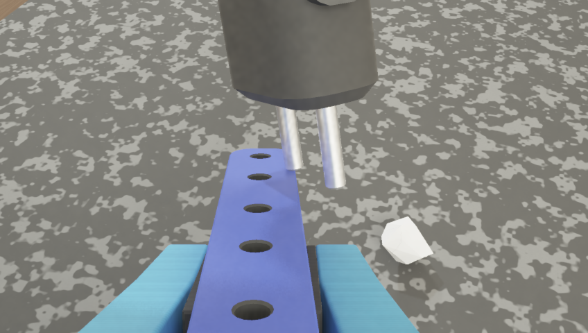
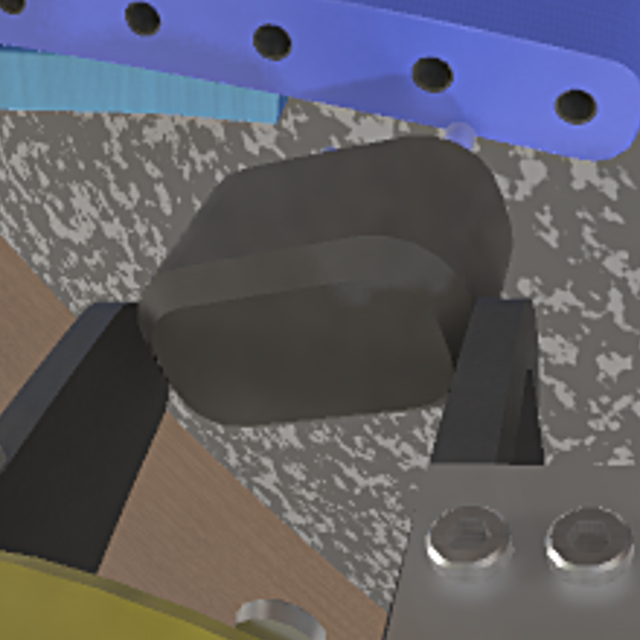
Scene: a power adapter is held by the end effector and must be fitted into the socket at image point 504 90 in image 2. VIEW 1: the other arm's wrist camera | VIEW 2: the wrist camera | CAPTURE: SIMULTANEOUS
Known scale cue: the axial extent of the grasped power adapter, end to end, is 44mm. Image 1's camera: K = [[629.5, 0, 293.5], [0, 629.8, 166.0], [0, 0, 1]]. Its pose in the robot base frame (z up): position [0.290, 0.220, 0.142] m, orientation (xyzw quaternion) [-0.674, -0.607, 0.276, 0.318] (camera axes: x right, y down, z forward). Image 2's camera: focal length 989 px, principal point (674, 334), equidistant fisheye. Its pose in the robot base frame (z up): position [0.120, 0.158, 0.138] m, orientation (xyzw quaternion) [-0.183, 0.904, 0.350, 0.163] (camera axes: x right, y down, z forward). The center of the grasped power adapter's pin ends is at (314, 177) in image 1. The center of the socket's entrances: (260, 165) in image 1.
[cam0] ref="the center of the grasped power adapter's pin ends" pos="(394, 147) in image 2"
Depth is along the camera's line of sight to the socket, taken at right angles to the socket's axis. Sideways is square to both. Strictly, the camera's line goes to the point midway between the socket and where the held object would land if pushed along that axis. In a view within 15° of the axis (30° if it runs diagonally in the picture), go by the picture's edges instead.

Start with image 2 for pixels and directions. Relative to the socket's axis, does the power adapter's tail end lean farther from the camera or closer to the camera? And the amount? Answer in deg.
8° closer
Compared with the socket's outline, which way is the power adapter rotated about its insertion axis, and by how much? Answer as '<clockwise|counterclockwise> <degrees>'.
counterclockwise 25
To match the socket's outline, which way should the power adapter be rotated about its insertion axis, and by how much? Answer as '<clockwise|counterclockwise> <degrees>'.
clockwise 25
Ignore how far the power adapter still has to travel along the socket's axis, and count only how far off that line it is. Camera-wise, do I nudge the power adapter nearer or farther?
nearer
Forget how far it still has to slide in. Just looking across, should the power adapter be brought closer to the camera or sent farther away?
closer
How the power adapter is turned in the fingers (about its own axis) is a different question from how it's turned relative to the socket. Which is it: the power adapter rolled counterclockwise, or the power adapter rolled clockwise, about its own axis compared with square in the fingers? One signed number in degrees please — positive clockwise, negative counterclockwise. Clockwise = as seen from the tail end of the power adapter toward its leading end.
-9
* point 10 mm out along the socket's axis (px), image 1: (259, 125)
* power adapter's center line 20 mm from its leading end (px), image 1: (301, 88)
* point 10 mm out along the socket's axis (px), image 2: (491, 135)
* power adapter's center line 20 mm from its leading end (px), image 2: (356, 226)
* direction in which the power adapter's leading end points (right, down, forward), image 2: [0.00, -0.62, 0.78]
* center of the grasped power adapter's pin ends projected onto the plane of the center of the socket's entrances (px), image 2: (396, 143)
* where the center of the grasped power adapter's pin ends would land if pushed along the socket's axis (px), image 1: (314, 180)
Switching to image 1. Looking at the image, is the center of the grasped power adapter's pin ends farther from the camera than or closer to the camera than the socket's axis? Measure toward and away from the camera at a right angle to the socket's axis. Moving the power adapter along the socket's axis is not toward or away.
closer
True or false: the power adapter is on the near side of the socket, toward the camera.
True
